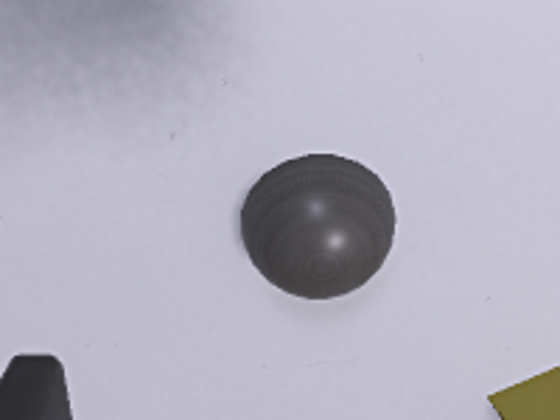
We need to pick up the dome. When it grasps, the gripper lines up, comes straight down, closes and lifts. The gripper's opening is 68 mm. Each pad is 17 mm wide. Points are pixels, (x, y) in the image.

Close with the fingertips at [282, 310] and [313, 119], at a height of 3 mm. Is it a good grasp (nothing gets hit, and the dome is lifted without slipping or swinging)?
Yes.
